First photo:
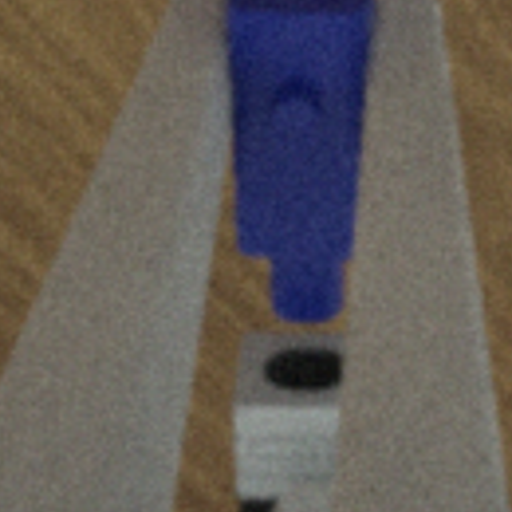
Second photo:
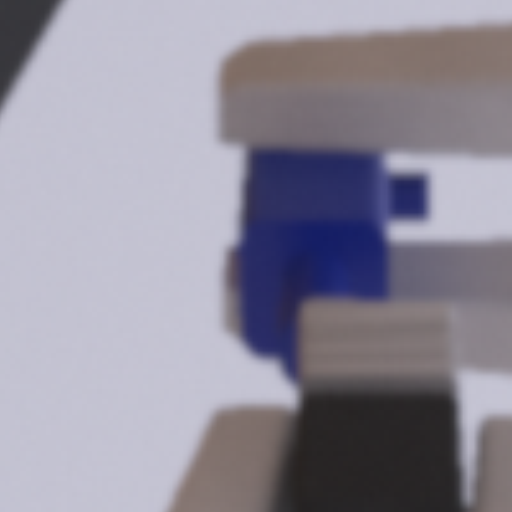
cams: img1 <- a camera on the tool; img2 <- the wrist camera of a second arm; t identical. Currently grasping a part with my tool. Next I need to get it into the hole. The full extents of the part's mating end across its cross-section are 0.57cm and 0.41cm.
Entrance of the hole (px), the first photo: (306, 369)
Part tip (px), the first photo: (307, 307)
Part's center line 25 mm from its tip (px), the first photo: (302, 31)
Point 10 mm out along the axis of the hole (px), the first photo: (304, 265)
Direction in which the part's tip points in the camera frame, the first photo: [-0.05, 0.86, 0.51]
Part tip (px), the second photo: (312, 353)
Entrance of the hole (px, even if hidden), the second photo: (377, 380)
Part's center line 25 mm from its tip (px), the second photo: (317, 178)
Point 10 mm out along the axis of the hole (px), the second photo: (377, 302)
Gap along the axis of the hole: 0.0030 m
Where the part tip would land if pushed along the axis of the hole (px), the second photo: (311, 377)
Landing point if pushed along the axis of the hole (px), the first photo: (308, 337)

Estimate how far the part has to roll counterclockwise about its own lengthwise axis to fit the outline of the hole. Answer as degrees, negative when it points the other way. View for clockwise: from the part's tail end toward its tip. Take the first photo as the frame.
1

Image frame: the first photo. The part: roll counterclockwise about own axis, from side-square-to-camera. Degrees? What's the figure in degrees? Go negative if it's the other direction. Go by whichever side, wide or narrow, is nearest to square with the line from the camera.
-5

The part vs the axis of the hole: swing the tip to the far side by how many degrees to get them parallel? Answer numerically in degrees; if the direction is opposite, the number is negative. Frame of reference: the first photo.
0

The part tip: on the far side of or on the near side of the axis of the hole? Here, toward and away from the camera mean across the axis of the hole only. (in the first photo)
Far side

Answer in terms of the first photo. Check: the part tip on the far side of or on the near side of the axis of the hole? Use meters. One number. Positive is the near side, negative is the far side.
-0.0039

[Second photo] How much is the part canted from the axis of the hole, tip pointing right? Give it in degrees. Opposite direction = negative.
0
